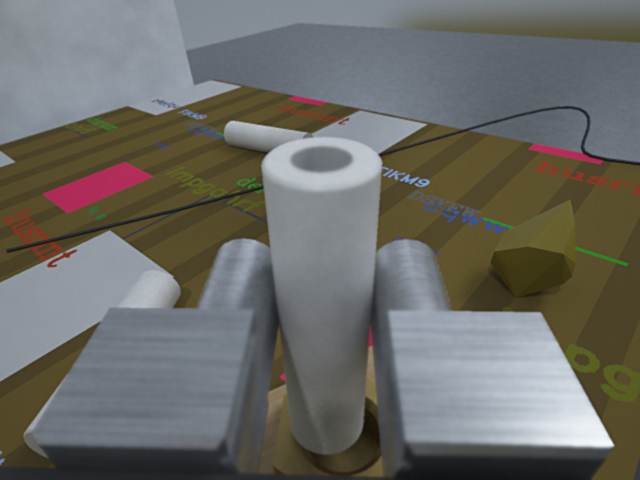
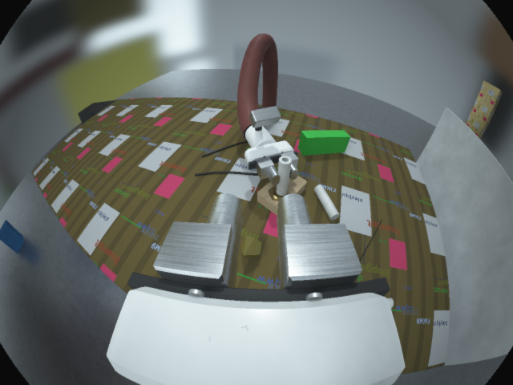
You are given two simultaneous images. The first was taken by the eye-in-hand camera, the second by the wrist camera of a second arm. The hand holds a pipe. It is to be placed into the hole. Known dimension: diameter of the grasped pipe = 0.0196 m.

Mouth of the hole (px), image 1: (342, 429)
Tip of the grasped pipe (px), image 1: (326, 417)
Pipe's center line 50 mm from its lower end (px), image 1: (323, 274)
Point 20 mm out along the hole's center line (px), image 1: (338, 383)
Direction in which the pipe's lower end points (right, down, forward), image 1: [0.02, 0.81, 0.58]
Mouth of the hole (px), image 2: (278, 192)
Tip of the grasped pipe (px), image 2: (281, 191)
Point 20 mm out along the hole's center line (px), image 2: (280, 184)
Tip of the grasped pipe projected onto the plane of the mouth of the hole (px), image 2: (281, 192)
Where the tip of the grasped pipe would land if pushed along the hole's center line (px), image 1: (327, 422)

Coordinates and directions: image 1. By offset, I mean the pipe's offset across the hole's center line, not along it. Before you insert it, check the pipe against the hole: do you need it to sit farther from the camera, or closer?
Closer

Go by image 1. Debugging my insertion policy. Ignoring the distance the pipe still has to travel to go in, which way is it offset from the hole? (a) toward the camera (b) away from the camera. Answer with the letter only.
b

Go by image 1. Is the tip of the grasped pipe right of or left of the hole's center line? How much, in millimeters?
Left, 3.9 mm

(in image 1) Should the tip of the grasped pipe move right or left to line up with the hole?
Right

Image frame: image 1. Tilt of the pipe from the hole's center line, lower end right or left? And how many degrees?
Left, 3°

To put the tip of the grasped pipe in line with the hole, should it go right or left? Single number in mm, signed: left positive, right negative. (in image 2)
4.6

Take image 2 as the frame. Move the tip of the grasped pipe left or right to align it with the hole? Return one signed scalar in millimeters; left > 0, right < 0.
4.6
